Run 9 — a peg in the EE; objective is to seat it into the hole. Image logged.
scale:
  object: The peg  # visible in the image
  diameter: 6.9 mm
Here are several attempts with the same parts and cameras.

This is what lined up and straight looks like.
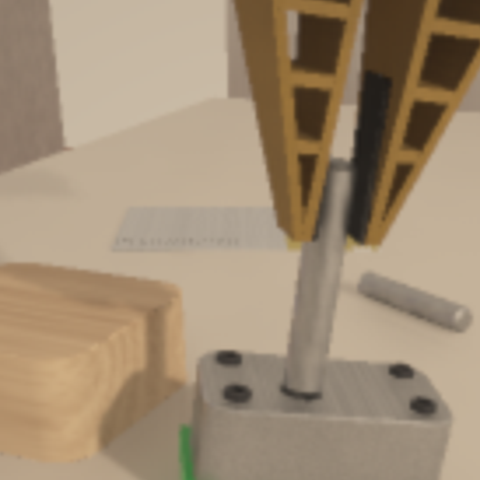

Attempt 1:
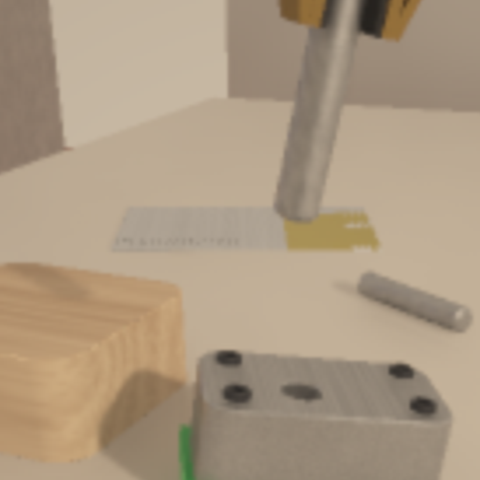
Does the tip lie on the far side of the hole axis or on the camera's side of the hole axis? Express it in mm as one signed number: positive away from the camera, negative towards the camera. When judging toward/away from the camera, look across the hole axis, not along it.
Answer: -6
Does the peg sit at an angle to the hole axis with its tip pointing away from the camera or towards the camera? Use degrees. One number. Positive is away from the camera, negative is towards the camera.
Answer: 0
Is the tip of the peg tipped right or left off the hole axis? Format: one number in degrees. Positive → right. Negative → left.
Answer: -4
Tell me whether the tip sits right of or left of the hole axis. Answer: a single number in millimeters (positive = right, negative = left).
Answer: -5
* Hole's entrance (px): (302, 390)

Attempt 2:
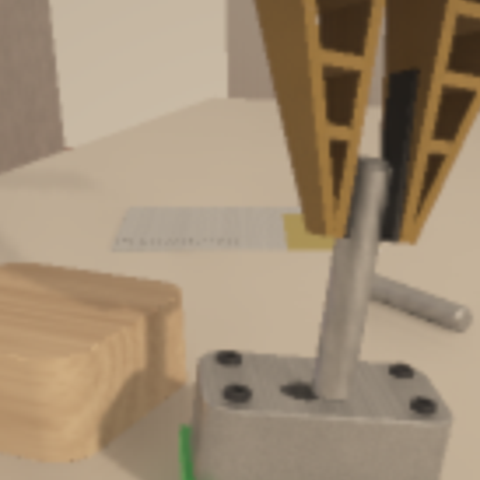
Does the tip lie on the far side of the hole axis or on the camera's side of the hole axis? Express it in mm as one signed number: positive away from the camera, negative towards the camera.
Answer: -5
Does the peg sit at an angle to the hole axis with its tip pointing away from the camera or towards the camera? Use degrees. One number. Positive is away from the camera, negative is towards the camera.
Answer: 0
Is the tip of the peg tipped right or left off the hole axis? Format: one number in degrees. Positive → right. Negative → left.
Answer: 0
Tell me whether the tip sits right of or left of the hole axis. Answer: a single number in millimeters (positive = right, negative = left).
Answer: +5
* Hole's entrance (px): (302, 390)

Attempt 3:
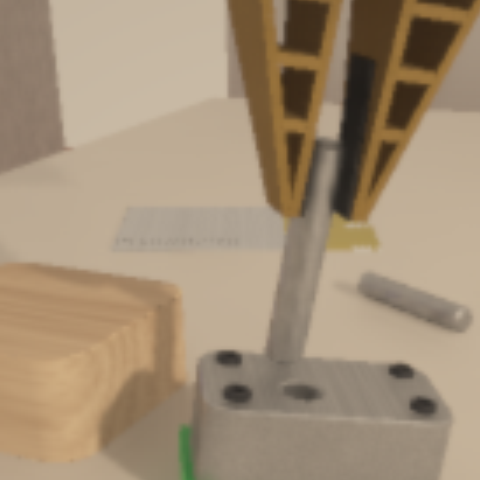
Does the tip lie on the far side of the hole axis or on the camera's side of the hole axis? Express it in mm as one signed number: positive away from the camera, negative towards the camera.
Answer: +9
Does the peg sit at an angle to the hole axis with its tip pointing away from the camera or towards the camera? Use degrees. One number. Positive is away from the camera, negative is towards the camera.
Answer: 0
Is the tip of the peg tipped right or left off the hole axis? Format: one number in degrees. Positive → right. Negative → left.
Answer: -3
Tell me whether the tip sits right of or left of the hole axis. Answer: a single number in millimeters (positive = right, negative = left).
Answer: -4
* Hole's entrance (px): (302, 390)

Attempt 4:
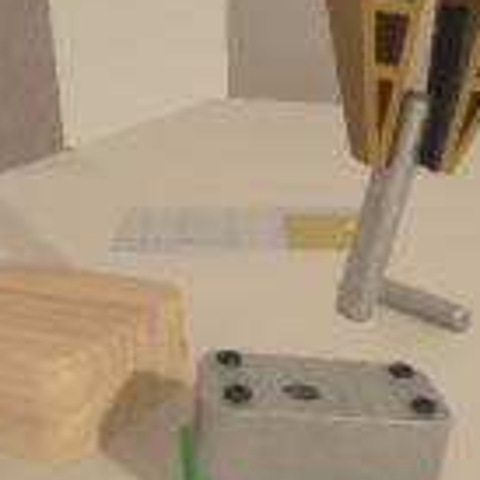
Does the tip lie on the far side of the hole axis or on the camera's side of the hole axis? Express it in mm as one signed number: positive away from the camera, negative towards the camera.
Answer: +11
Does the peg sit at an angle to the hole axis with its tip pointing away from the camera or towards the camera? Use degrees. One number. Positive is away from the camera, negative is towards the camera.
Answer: -2
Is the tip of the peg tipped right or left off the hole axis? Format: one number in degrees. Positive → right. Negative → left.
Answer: -6
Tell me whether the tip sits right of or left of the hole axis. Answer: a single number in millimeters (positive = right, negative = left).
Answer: +6
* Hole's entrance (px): (302, 390)

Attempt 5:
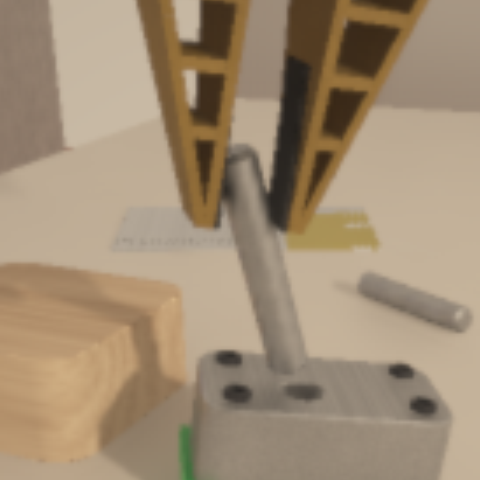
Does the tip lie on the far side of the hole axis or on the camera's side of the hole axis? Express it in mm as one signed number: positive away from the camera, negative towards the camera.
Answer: +4
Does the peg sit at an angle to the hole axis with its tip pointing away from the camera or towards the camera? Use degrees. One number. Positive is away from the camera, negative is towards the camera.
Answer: +10
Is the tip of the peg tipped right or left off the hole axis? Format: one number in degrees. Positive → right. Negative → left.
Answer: +20
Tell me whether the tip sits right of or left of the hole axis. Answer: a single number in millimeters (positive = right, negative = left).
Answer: -3
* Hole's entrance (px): (302, 390)

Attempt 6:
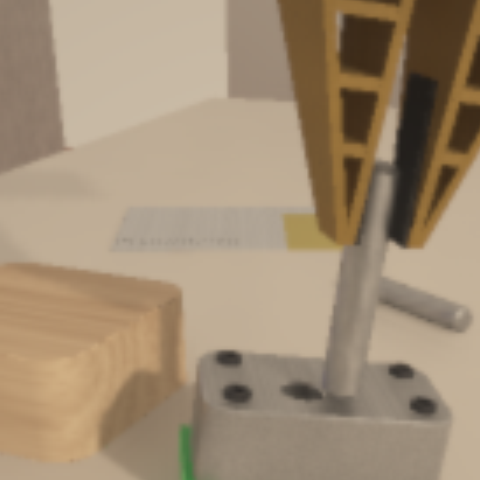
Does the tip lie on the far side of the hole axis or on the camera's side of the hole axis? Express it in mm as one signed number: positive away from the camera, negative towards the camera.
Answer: -1
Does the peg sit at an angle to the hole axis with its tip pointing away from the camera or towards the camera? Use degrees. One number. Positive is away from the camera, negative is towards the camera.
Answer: 0
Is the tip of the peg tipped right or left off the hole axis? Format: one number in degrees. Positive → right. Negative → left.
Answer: 0
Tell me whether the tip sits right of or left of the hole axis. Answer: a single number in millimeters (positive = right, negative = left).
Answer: +6
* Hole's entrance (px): (302, 390)
